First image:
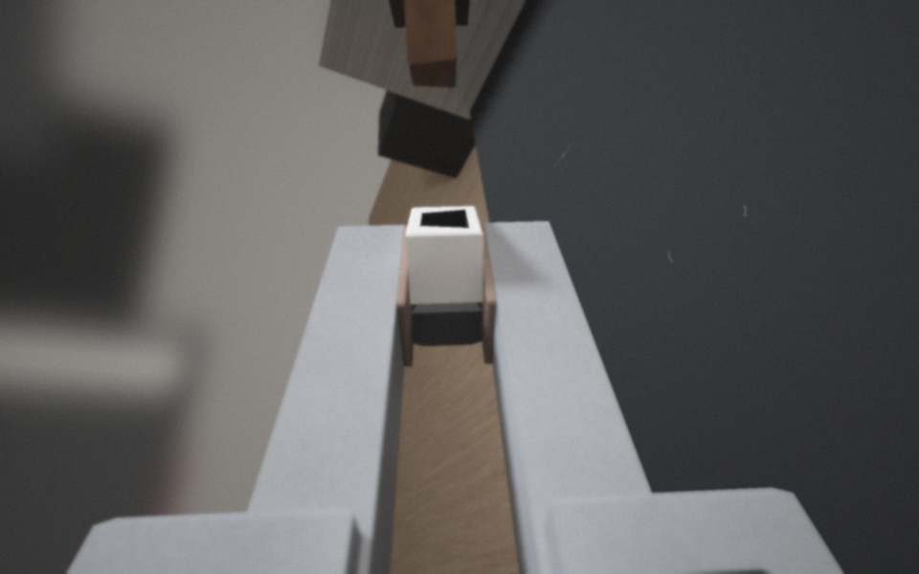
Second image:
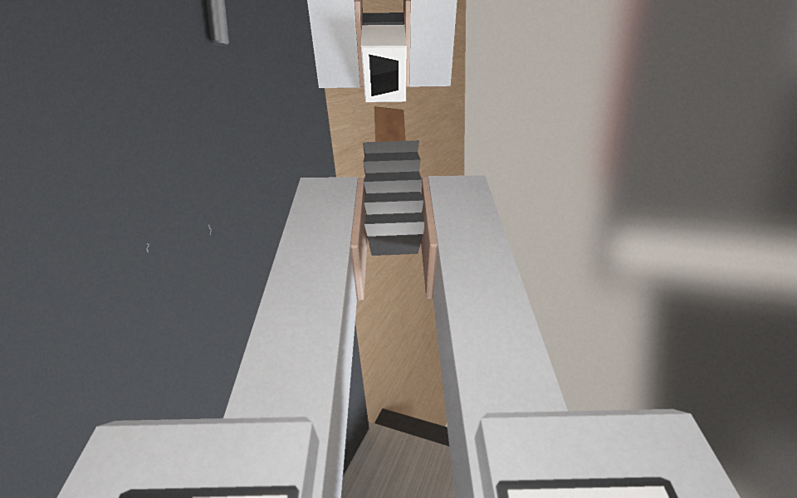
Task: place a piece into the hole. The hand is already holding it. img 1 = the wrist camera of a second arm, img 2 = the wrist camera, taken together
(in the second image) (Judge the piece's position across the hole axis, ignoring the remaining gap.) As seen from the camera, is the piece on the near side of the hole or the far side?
near
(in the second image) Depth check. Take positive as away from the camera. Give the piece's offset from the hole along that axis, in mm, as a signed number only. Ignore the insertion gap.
-2.0
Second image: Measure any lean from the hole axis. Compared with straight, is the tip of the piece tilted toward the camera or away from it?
The tip is tilted 20° toward the camera.
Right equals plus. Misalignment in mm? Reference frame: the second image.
1.1 mm
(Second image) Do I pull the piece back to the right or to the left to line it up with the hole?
left
